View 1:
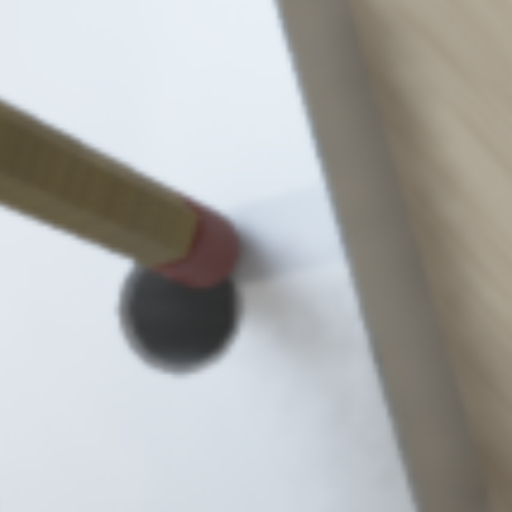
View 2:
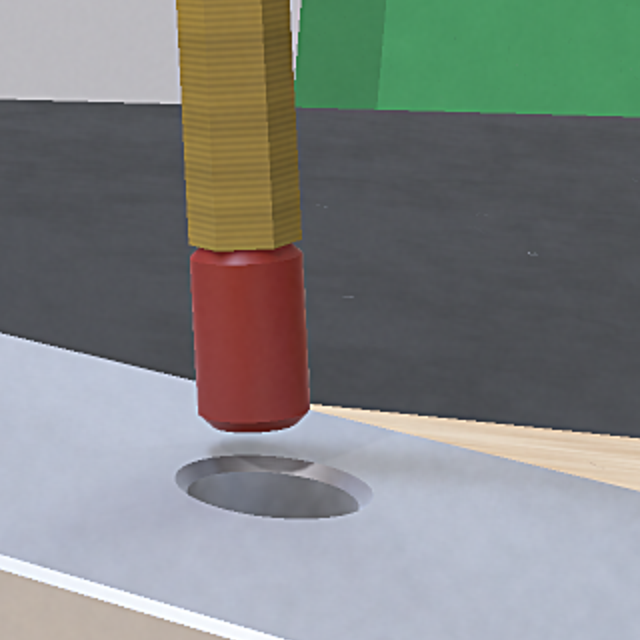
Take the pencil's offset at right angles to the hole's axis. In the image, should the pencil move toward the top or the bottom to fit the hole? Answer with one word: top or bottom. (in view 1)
bottom
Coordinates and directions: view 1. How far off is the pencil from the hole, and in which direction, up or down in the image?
6.4 mm up
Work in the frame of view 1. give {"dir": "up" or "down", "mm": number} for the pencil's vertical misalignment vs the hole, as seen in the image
{"dir": "up", "mm": 6.4}
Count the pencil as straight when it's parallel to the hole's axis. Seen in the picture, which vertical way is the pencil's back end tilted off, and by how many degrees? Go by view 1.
Up, 8°
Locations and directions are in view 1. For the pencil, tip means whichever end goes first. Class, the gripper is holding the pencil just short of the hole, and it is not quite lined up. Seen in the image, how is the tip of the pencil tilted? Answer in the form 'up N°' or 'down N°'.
down 8°
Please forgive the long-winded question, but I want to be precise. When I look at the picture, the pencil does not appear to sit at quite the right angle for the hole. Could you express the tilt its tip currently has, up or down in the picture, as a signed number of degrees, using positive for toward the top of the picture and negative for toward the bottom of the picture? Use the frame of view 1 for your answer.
-8°
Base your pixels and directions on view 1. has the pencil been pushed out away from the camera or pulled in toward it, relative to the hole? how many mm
pulled in toward the camera, 3.5 mm
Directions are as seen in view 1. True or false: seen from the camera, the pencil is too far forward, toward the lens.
True
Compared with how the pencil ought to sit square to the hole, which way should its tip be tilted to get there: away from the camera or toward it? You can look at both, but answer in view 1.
Away from the camera
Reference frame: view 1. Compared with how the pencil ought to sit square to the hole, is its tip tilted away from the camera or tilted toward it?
Toward it
